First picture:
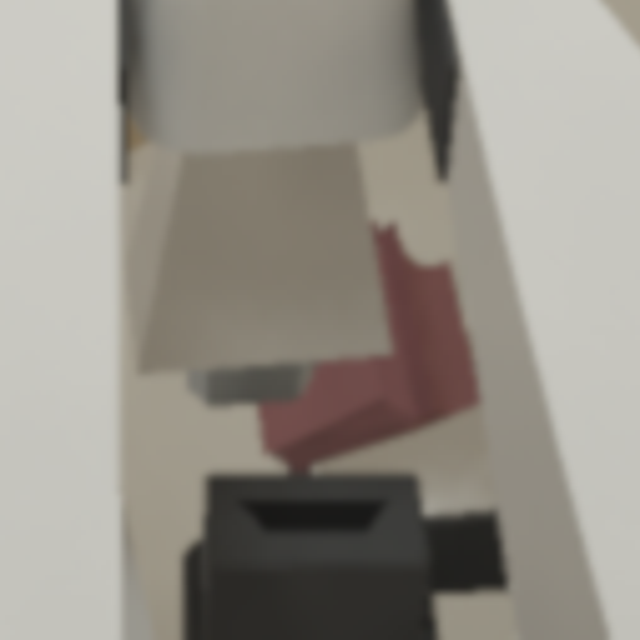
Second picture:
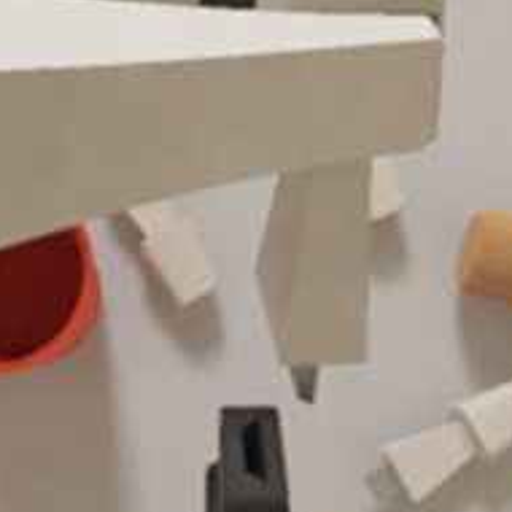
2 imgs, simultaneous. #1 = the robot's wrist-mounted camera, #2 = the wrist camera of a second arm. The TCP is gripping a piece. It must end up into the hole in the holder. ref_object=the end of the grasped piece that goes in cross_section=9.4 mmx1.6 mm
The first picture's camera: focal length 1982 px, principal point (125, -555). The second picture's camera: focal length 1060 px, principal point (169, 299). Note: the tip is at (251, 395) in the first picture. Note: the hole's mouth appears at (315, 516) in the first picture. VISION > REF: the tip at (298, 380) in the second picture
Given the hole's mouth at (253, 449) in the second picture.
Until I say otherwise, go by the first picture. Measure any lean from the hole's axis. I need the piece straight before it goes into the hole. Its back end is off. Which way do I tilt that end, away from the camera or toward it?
Toward the camera.

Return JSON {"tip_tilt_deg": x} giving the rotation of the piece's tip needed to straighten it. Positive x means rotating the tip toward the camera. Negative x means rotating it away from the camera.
{"tip_tilt_deg": -2}

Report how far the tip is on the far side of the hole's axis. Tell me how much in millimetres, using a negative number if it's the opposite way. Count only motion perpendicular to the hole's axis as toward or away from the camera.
4.6

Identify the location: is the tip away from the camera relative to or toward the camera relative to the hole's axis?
away
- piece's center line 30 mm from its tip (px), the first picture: (263, 99)
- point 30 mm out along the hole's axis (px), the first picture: (336, 242)
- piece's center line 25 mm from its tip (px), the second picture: (323, 191)
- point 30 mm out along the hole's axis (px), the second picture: (267, 227)
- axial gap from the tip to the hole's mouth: 6.5 mm
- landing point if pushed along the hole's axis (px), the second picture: (294, 422)
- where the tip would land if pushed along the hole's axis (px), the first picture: (248, 449)

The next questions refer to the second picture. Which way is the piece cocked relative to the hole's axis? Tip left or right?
left
